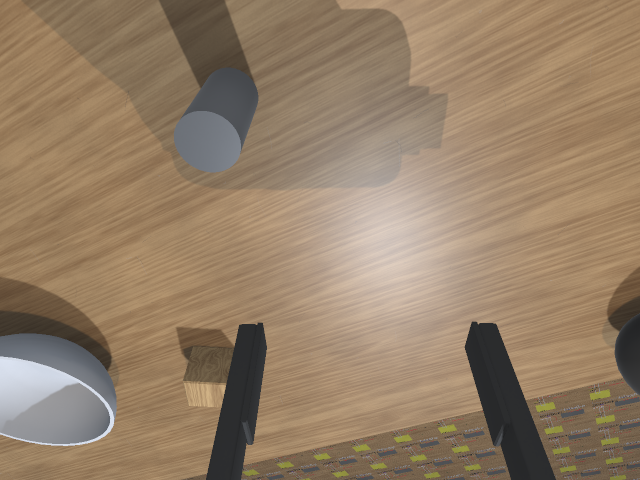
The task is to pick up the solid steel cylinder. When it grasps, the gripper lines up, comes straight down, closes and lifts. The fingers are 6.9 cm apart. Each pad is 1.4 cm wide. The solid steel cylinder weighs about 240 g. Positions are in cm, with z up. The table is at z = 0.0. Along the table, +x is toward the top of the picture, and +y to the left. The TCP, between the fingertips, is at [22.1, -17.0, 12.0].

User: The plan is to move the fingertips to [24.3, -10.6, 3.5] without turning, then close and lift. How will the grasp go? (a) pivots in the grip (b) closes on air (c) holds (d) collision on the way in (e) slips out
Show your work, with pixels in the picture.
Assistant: Open fingertips: [147, 158] and [293, 156]
Their height above the table: 3.5 cm
Way in: clear.
The fingers overlap it by 1.9 cm from their tips.
They meet a corner or a slope.
That's too steep for friction to hold.
Answer: e

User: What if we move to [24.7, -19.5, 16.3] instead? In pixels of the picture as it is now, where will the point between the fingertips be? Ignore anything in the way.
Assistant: [493, 413]

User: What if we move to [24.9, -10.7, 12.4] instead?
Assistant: [160, 280]

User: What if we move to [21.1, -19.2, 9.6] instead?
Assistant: [415, 304]

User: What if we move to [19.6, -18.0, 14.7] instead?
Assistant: [396, 451]

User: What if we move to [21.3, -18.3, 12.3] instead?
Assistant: [401, 356]

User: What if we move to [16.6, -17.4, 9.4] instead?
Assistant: [363, 367]

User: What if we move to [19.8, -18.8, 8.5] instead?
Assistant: [398, 305]

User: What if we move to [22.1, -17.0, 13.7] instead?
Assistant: [368, 377]
